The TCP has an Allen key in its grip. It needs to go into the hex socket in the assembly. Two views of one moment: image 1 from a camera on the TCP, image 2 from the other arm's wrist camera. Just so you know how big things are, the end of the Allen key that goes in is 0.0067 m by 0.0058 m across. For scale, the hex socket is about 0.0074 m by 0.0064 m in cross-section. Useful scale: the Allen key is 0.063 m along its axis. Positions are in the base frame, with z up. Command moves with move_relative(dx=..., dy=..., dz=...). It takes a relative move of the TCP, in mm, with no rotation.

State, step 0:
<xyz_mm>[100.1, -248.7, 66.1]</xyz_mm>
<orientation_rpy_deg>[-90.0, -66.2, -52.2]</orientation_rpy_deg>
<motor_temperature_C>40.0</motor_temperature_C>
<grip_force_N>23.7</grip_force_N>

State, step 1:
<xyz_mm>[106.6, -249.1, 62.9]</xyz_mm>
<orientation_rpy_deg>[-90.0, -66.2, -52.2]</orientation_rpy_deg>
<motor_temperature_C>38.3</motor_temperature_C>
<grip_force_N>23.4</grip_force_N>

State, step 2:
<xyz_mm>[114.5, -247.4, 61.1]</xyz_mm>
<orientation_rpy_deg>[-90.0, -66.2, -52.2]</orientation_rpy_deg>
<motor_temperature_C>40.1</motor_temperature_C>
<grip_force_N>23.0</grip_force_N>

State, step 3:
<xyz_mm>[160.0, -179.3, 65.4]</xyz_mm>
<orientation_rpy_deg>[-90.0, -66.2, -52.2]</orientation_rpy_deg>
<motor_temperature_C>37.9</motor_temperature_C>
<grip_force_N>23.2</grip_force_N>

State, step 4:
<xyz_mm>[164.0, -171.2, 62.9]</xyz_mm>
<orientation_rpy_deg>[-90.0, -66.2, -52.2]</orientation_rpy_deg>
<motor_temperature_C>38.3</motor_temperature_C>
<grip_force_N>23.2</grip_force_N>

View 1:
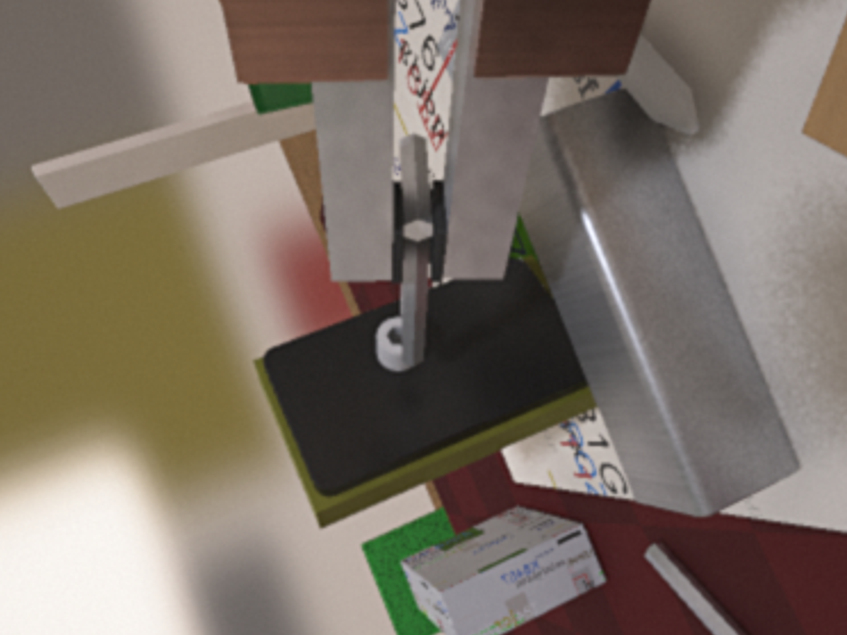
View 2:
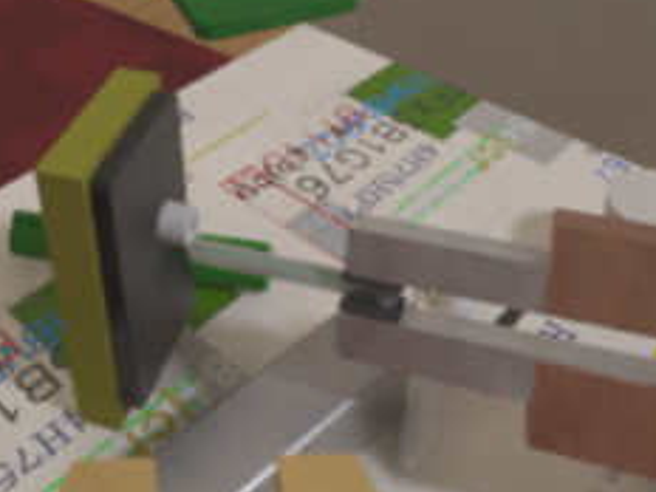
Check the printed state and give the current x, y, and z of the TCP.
[164.0, -171.2, 62.9]
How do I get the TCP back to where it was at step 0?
move_relative(dx=-63.9, dy=-77.5, dz=3.2)
